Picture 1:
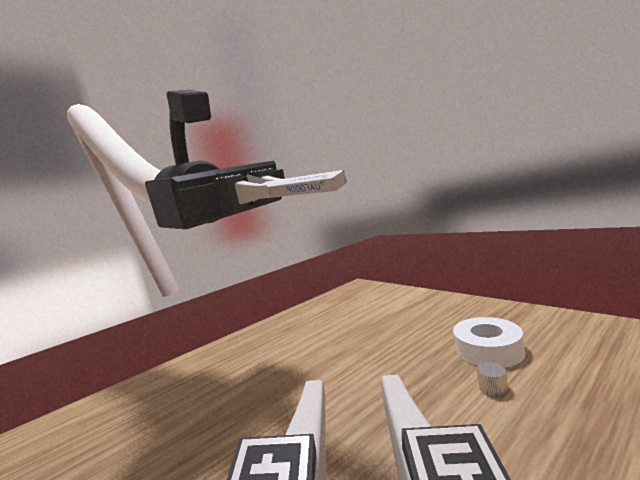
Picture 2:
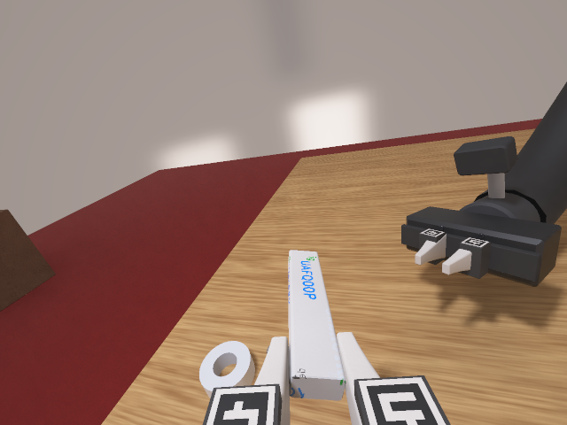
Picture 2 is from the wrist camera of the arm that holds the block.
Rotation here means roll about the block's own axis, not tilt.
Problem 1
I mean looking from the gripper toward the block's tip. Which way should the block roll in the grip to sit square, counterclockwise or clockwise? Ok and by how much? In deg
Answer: 11° counterclockwise

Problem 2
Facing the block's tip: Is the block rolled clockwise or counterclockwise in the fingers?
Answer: Counterclockwise

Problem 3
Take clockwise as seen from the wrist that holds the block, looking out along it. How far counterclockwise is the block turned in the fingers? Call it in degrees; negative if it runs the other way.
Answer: -11

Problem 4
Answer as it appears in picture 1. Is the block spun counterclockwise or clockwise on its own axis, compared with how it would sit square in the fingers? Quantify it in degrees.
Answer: 11° counterclockwise
